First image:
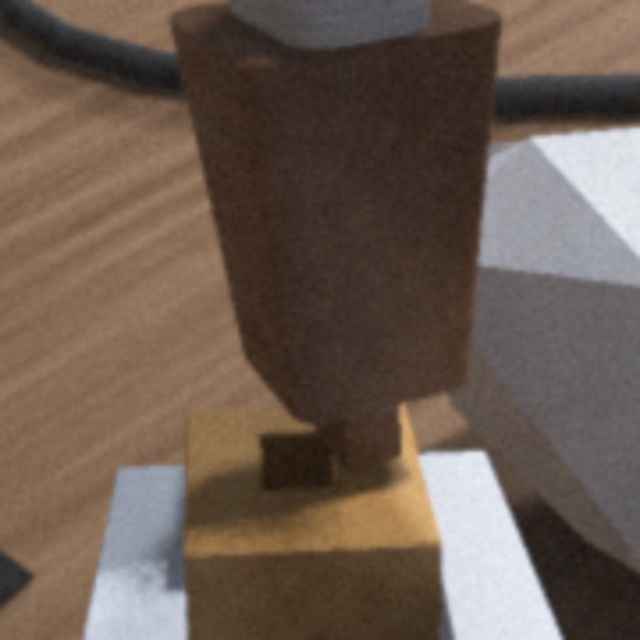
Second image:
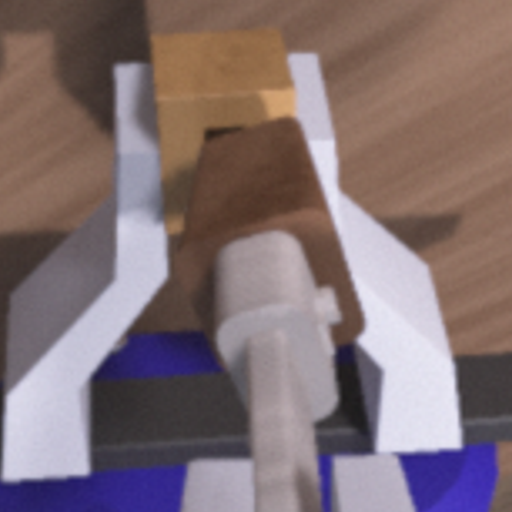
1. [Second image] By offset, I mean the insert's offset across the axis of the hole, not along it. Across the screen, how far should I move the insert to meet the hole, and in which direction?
4.0 mm to the left
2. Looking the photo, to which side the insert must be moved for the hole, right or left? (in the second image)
Left
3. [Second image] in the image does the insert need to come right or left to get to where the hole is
left
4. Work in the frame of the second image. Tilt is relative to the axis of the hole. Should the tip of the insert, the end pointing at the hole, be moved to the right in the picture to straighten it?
No
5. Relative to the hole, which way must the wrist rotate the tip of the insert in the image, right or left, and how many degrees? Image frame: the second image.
Left, 4 degrees
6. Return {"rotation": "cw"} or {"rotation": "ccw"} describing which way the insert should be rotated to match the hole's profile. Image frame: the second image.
{"rotation": "cw"}
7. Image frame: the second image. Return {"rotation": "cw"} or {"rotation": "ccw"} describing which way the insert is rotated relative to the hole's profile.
{"rotation": "ccw"}
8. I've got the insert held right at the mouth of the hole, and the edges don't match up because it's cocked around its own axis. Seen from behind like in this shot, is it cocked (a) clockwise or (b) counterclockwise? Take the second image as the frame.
b
